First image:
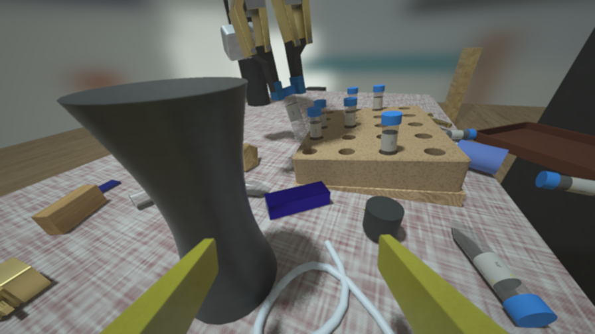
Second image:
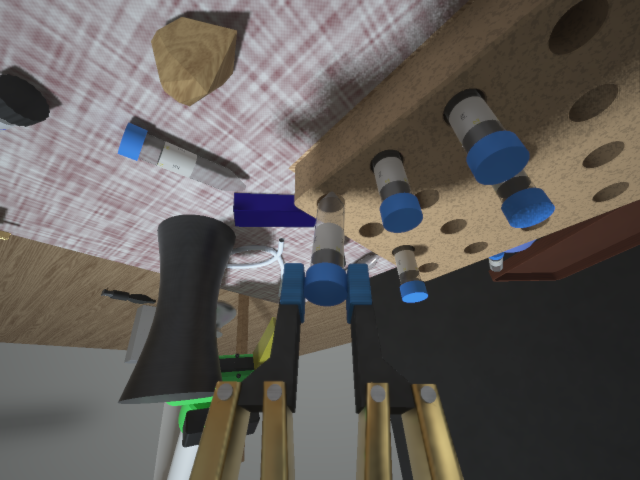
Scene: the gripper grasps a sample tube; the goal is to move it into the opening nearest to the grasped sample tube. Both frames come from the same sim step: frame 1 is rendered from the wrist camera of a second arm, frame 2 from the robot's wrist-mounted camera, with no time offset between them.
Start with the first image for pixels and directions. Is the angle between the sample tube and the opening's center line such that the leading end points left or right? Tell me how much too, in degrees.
Right, 10.7°
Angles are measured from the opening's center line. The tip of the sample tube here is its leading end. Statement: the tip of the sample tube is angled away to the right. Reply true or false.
true
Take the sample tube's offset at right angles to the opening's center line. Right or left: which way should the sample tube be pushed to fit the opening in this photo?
It should be pushed to the right.
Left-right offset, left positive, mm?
4.7 mm
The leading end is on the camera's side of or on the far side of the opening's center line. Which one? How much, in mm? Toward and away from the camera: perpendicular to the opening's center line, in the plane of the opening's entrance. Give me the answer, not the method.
Far side, 8.8 mm
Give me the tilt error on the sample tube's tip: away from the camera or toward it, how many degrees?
Toward the camera, 6.7°
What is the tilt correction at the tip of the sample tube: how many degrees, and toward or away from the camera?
6.7° away from the camera
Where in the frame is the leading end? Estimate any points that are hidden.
(305, 147)
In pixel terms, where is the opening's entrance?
(309, 151)
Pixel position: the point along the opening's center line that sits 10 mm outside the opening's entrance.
(308, 143)
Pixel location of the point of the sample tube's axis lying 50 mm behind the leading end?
(292, 107)
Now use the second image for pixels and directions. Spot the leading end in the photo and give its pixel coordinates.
(331, 194)
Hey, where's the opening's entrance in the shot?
(331, 203)
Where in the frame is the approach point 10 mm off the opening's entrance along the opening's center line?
(332, 215)
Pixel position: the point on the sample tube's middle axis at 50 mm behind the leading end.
(327, 253)
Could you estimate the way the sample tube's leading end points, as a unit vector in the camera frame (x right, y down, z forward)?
[0.07, -0.69, 0.72]
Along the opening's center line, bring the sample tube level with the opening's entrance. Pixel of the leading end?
(331, 192)
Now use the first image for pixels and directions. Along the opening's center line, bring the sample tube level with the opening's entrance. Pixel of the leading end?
(305, 148)
